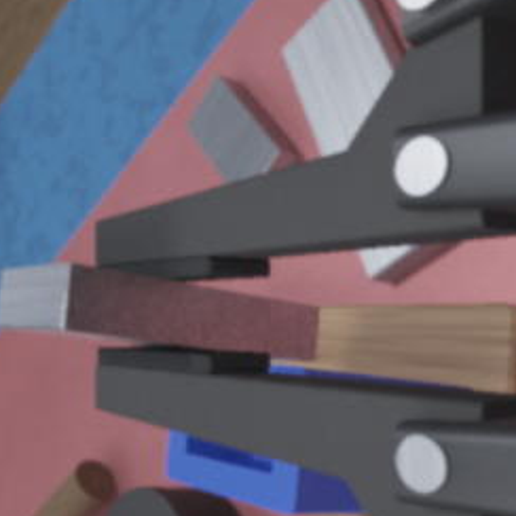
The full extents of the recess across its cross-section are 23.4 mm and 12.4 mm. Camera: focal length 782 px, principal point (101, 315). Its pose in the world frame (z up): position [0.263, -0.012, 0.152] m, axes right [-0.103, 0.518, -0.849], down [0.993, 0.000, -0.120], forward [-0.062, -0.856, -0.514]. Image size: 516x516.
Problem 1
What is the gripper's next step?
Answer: Move the grasped block 16 mm toward the bottom of the picture and 16 mm away from the viewer. Then guide it straight in.
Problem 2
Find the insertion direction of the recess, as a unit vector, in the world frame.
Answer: [0.00, 0.00, -1.00]
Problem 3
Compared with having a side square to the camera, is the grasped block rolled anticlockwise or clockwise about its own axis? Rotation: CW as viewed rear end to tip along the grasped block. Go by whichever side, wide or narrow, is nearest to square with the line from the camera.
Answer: Anticlockwise
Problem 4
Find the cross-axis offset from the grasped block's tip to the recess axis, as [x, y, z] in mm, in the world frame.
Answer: [16.5, -16.2, 0.0]
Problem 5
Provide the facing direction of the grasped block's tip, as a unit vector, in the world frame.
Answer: [0.00, -0.01, -1.00]
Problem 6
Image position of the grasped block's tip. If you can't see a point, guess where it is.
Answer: (273, 333)
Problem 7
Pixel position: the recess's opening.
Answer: (228, 427)
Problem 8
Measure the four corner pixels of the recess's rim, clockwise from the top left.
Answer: (191, 387), (278, 399), (271, 474), (185, 453)
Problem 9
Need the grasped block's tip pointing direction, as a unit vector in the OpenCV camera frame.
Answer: [0.85, 0.12, 0.52]
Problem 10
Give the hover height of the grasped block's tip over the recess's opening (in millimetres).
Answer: 7 mm
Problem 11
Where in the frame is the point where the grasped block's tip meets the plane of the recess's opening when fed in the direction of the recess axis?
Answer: (304, 337)
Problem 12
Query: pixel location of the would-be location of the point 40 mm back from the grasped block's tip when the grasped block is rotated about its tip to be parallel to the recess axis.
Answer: (48, 300)
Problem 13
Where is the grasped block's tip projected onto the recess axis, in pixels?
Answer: (199, 426)
